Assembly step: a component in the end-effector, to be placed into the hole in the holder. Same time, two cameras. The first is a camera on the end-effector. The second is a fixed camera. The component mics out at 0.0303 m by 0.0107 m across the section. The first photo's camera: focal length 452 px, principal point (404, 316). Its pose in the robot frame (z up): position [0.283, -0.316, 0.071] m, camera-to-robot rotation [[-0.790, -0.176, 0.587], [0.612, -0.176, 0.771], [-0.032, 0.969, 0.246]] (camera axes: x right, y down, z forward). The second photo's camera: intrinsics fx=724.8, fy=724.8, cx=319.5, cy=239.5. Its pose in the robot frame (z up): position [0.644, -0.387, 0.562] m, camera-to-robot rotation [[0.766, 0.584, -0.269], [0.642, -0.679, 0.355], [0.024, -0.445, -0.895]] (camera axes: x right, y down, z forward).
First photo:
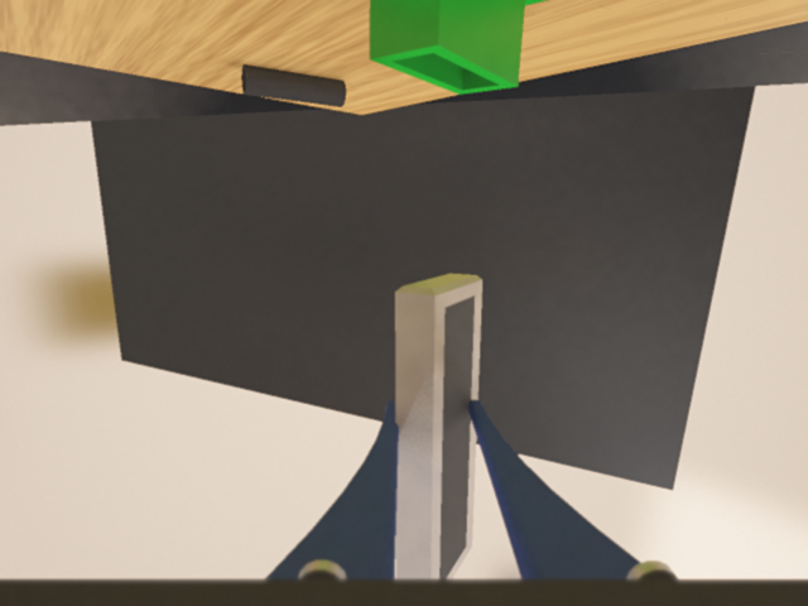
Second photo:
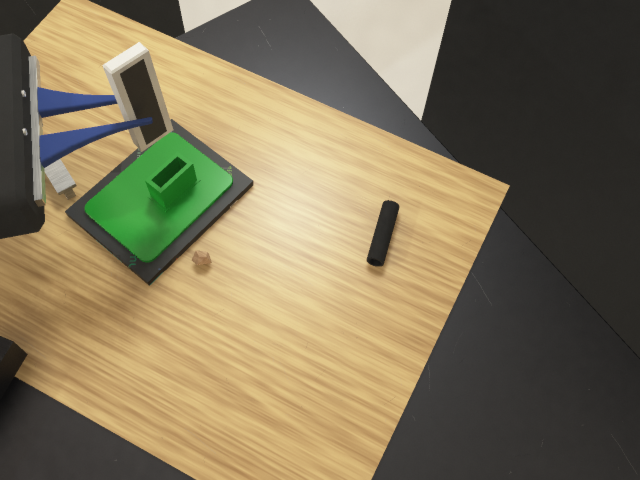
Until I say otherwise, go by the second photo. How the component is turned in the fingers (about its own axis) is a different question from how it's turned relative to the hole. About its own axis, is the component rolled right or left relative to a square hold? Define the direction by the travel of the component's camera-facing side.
Right
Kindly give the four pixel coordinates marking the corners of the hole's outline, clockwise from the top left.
(150, 180), (177, 156), (187, 163), (160, 187)
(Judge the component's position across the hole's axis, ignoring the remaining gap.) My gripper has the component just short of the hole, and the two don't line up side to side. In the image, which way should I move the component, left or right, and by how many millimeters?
Right, 3.4 mm
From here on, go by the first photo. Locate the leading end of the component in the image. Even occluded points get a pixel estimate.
(442, 280)
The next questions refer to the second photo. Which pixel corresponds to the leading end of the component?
(154, 137)
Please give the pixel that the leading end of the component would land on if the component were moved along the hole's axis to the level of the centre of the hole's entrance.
(164, 171)
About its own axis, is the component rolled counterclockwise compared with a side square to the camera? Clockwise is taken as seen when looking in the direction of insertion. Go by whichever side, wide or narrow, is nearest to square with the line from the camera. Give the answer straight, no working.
Yes
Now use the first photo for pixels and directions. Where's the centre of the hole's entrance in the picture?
(449, 74)
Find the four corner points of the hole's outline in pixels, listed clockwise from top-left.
(391, 61), (433, 52), (500, 85), (462, 90)
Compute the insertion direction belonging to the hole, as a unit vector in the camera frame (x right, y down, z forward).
[0.03, -0.97, -0.25]
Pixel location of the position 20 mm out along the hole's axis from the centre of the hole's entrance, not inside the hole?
(445, 160)
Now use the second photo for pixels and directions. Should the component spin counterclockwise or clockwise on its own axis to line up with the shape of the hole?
Counterclockwise
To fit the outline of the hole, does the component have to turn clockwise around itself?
No
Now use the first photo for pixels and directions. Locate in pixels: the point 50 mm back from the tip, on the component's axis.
(439, 452)
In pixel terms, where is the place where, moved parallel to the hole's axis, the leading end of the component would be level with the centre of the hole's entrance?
(453, 70)
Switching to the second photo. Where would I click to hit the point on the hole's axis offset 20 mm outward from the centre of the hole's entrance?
(165, 158)
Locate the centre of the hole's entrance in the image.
(169, 171)
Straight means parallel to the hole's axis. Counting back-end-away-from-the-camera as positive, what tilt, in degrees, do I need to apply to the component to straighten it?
-2.0 degrees
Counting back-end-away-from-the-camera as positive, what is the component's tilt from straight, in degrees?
2.0 degrees
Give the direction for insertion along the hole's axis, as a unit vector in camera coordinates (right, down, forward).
[-0.02, 0.45, 0.90]
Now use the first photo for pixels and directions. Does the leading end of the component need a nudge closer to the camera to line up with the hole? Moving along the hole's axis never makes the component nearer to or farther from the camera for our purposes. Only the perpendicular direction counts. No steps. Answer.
No
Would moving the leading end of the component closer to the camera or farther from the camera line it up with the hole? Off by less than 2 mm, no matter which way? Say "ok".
Farther
